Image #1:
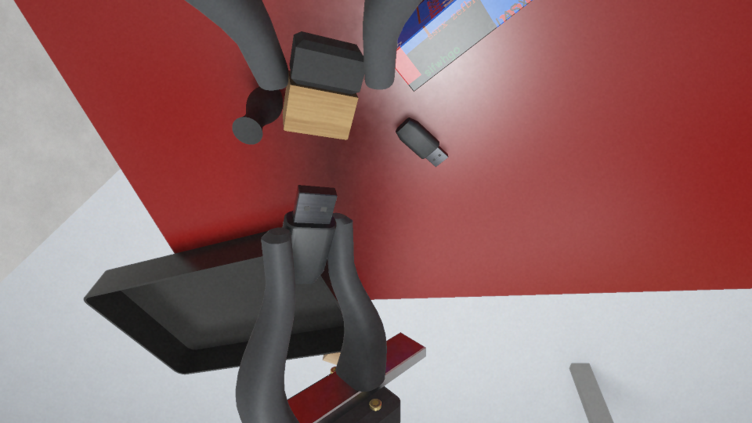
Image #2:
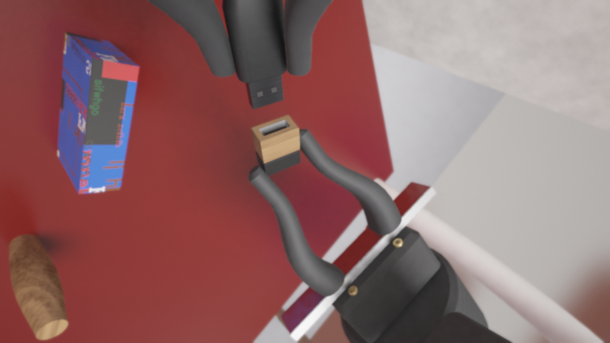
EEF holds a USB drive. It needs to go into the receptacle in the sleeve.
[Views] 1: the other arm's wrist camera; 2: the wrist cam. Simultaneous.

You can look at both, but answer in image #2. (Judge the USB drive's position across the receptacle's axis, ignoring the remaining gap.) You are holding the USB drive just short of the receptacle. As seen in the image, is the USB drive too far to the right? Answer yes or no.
No
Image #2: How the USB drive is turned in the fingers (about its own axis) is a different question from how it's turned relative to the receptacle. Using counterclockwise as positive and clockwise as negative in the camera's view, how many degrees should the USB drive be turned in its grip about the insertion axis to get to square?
-25°
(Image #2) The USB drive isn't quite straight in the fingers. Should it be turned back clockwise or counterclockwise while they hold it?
It should be turned back clockwise, 25 degrees.
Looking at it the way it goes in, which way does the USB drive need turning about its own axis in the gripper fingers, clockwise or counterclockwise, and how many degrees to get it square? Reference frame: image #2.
25° clockwise
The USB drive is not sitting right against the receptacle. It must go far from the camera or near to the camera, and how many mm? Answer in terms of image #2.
Far from the camera, by 6.1 mm.
